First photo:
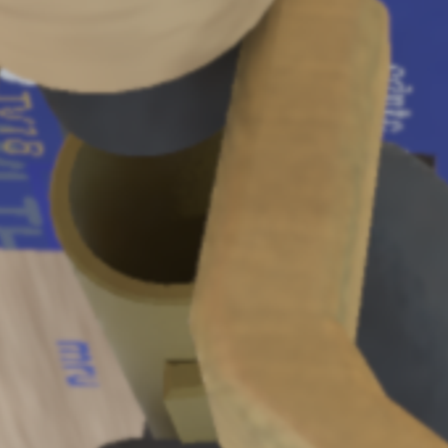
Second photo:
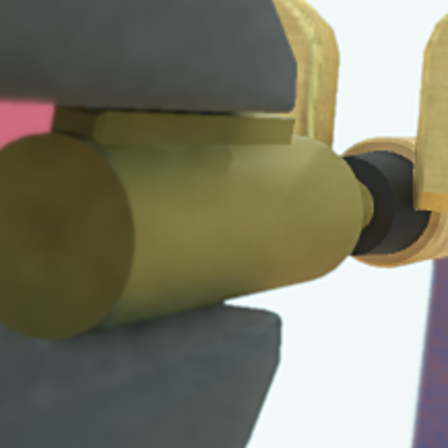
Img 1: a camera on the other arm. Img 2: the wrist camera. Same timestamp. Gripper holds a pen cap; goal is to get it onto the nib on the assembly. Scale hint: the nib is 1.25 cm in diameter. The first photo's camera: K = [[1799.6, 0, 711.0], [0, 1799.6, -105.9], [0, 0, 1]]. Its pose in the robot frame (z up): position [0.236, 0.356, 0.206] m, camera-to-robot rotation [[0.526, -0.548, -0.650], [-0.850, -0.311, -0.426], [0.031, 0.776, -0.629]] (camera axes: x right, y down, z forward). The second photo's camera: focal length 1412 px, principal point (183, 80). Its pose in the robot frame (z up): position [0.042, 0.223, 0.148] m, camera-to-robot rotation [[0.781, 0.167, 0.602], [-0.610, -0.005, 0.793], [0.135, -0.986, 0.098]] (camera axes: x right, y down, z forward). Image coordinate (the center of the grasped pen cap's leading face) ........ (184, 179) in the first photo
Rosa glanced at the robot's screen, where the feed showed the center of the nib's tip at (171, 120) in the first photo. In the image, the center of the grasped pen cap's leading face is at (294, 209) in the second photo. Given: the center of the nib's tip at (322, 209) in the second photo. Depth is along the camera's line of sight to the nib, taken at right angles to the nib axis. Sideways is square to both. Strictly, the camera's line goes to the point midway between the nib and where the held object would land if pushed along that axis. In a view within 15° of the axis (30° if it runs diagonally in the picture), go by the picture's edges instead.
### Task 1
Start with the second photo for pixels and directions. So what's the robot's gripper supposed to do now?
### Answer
It's lined up and straight, so guide it straight on.
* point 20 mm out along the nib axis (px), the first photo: (211, 253)
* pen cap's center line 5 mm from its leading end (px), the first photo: (194, 212)
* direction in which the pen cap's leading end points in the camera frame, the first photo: [0.12, -0.54, -0.83]
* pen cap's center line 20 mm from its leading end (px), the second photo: (208, 218)
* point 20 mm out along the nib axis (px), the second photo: (243, 217)
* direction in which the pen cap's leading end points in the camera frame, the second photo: [0.46, 0.04, 0.89]
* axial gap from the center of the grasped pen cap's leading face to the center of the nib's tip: 7 mm
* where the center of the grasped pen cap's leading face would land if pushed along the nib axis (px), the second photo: (321, 206)
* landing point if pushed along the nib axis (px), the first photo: (168, 124)

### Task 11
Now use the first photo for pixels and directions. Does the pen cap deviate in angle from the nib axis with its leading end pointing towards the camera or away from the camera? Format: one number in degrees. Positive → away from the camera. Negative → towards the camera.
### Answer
0
